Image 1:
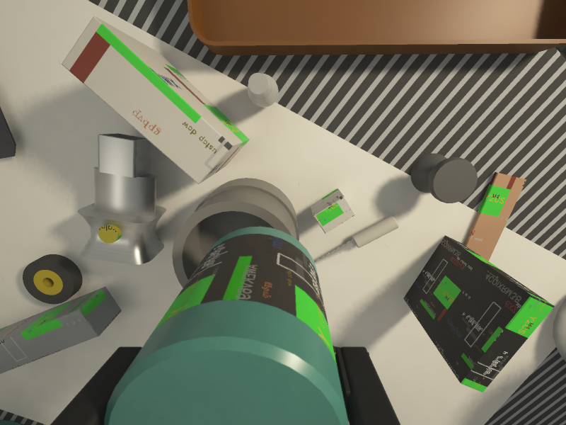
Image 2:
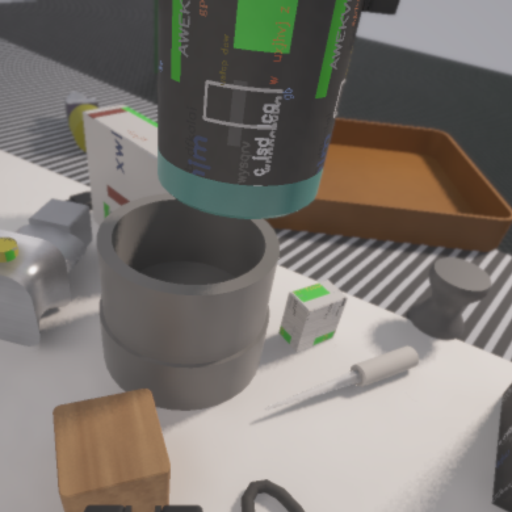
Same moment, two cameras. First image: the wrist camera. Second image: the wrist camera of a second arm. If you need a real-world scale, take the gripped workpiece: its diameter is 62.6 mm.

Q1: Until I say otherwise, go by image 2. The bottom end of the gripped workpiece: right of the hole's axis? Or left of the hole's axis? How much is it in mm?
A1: Right, 17.4 mm
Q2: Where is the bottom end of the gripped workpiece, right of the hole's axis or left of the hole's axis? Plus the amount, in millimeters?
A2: Right, 17.4 mm
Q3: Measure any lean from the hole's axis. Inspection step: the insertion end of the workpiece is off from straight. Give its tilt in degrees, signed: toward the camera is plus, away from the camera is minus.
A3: 2°
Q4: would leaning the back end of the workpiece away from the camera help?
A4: no
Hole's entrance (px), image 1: [235, 262]
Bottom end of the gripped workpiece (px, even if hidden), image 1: [259, 281]
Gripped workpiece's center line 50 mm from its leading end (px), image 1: [246, 344]
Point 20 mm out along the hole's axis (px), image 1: [229, 277]
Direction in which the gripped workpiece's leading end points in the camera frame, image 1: [0.00, -0.26, 0.96]
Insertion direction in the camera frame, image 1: [-0.01, -0.29, 0.96]
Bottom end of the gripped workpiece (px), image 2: [237, 182]
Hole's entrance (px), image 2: [189, 236]
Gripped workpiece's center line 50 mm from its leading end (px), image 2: [255, 37]
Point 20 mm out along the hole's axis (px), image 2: [192, 194]
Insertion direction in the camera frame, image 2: [-0.09, 0.75, 0.66]
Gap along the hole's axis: 26.8 mm
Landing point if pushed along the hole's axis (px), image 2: [229, 239]
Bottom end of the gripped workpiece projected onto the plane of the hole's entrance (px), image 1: [263, 259]
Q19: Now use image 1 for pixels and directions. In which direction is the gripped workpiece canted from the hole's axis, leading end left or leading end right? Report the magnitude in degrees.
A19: Right, 1 degree
